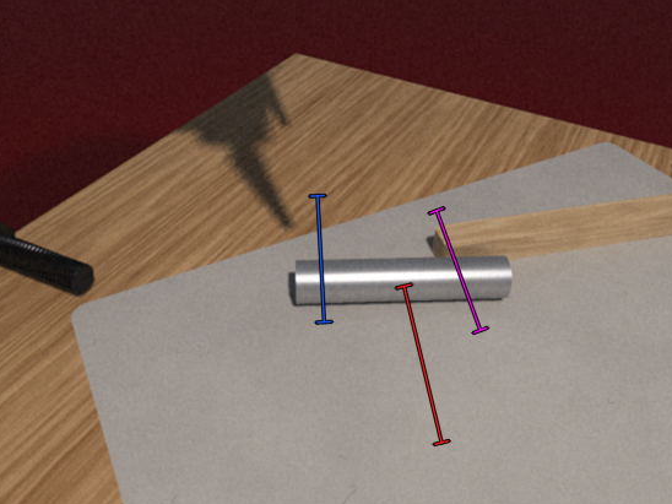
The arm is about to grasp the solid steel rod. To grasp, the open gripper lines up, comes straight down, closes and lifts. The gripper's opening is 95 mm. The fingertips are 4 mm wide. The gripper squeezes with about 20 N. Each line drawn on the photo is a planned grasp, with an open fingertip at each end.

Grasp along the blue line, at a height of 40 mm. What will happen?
The fingers miss it, and close on air.
